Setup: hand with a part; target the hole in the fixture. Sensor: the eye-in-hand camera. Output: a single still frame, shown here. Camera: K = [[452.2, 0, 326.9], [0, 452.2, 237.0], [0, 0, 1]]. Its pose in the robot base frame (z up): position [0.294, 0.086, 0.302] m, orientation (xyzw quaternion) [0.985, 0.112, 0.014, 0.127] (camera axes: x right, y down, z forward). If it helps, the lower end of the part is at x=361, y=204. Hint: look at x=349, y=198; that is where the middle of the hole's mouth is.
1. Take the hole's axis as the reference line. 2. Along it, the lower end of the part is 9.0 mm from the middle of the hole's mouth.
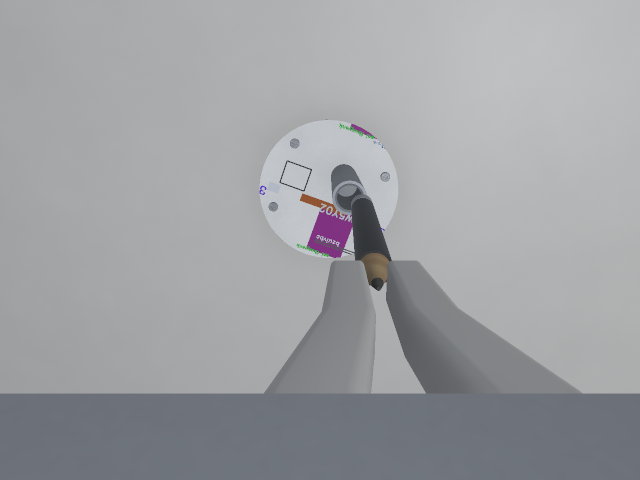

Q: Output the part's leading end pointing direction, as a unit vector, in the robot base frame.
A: [0.03, 0.01, -1.00]

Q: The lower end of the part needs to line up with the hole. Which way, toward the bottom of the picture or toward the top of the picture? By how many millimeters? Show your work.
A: Leading end at x=361, y=204, hole at x=349, y=198
Gap along the axis ≈ 9.0 mm
Pushed straight in, it lands at x=360, y=201
Its miss has a component of 3.1 px toward the bottom of the picture
Scale that way ≈ 2.1 px/mm
Offset = 3.1 / 2.1 = 1.5 mm
So: 1.5 mm up

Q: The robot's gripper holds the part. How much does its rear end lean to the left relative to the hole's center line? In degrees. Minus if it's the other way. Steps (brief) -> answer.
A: Leading end at x=361, y=204
50 mm back along its center line: x=367, y=231
If it were straight, that would be at x=372, y=231
The difference has a component of 5.2 px to the left
At about 2.89 px/mm, that's 5.2 / 2.89 = 1.8 mm
Its rear end leans asin(1.8 / 50) = 2° that way, so its leading end points to the right
So: 2

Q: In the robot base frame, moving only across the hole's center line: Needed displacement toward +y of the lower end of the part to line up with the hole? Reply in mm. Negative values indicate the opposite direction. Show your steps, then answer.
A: Move to the right ≈ -5.1 mm, along [0.97, 0.22, 0.00]
Move toward the bottom of the picture ≈ -1.5 mm, along [0.22, -0.97, 0.00]
y: -5.1 × 0.22 + -1.5 × -0.97 = 0.3 mm
So: 0.3

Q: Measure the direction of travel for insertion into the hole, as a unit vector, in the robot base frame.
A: [0.00, 0.00, -1.00]
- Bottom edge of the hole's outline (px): x=349, y=210
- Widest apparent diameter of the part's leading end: 17 px
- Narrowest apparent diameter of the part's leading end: 17 px
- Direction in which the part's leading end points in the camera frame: [0.04, -0.26, 0.97]
